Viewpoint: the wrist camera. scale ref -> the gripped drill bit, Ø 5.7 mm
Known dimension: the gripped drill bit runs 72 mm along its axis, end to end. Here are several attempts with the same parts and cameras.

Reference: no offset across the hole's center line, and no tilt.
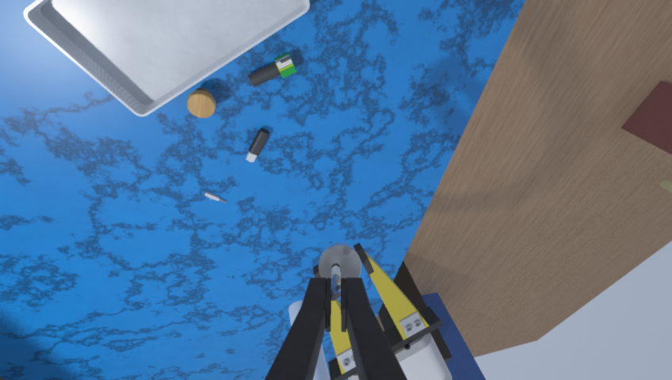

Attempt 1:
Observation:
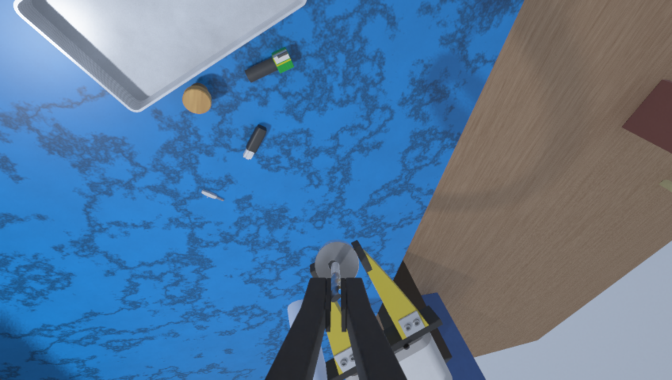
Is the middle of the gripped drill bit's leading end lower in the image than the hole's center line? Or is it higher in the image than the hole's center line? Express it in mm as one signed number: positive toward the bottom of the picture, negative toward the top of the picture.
0.0
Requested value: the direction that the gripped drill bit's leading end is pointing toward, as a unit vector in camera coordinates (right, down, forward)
[-0.01, 0.04, 1.00]

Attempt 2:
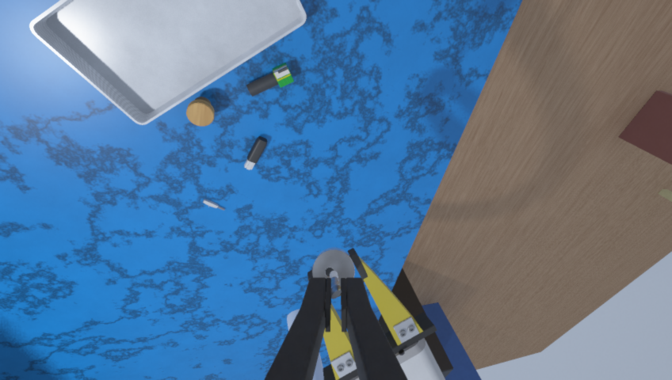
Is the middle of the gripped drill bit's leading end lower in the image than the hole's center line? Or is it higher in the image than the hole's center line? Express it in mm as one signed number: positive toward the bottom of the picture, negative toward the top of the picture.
0.0
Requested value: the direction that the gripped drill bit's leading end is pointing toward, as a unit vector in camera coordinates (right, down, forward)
[-0.02, 0.15, 0.99]

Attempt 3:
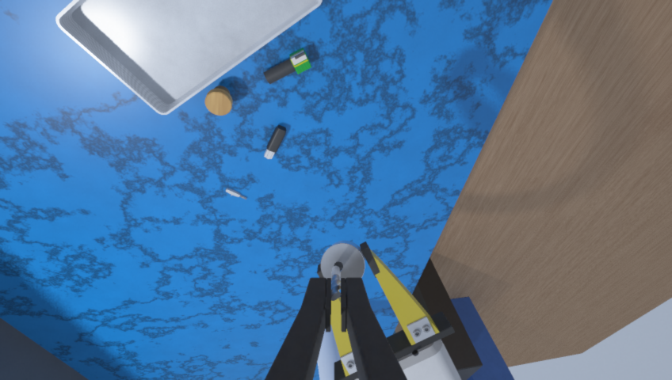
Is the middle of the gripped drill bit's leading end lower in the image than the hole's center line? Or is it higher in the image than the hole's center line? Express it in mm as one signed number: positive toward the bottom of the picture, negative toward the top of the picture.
2.1
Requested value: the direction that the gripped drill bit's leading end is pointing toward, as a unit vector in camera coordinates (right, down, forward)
[0.00, 0.09, 1.00]

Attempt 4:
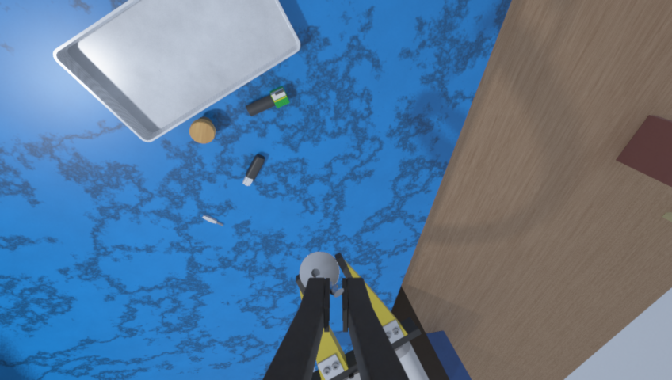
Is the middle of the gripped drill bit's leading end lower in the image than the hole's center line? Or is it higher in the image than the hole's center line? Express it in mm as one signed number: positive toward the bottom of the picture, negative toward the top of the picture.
2.6
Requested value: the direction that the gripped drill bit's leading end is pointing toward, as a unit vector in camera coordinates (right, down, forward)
[-0.19, 0.20, 0.96]

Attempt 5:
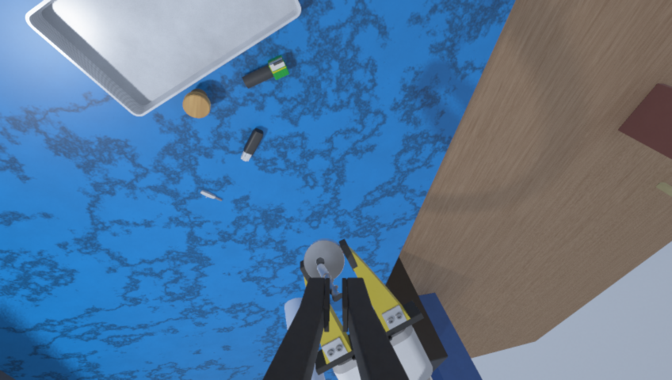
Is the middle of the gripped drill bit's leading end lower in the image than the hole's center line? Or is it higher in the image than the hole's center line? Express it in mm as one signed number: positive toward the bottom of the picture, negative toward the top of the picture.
1.0
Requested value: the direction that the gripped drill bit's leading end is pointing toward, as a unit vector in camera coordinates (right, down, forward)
[-0.17, 0.06, 0.98]

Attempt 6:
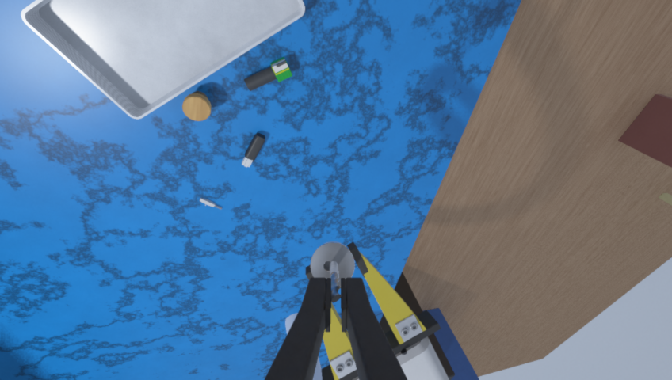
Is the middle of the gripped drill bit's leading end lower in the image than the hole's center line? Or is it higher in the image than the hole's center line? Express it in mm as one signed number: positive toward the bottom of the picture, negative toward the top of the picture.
-0.8
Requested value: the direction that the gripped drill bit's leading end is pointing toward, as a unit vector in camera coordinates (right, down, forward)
[-0.03, 0.03, 1.00]

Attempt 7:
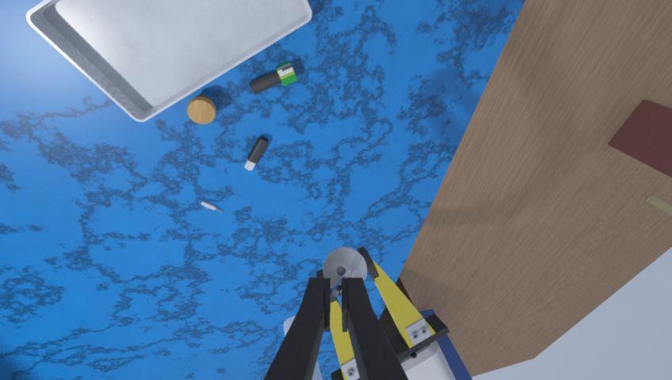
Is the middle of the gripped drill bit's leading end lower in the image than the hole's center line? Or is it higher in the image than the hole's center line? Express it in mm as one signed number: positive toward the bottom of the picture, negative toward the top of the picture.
1.6
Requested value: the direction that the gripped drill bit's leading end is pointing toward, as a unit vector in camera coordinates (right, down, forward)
[0.16, 0.14, 0.98]
